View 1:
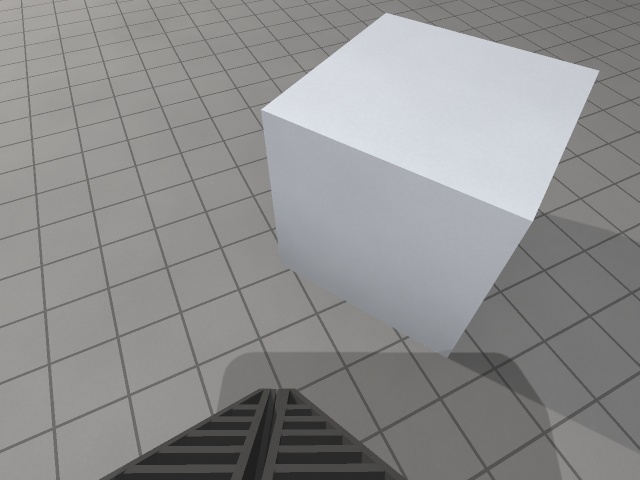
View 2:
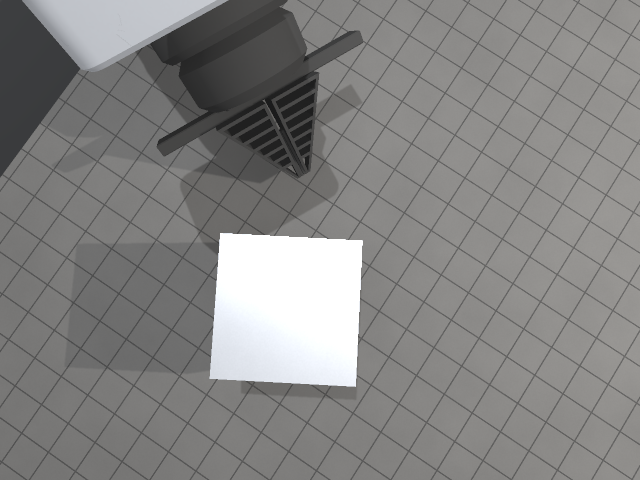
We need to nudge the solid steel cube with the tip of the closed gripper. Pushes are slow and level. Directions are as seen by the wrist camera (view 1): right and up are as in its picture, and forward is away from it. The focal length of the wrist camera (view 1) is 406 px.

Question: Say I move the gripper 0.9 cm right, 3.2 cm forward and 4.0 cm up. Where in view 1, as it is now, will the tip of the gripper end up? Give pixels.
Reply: (316, 235)

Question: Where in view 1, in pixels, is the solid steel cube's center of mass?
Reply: (415, 182)

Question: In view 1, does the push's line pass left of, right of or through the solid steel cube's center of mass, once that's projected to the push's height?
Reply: Left of it

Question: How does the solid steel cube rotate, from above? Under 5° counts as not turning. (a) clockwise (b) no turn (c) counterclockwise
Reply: a
